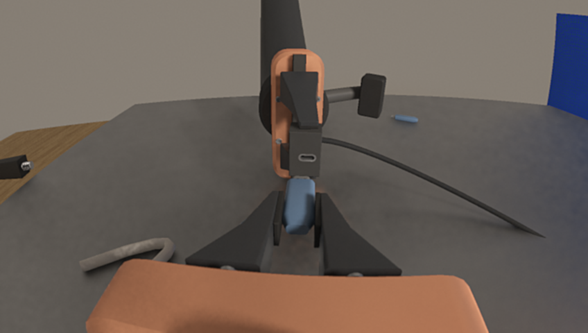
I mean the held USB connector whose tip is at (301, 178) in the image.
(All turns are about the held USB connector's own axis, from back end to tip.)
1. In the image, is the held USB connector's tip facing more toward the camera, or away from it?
Away
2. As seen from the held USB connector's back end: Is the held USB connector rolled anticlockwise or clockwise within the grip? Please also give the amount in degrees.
0°
